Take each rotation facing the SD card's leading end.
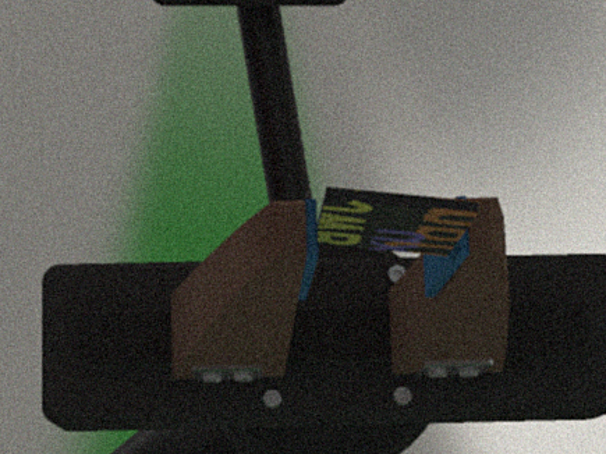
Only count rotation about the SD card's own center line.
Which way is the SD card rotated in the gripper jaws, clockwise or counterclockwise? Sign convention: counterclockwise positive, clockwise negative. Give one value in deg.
-7

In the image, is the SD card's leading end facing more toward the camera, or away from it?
toward

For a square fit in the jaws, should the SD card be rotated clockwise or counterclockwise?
counterclockwise
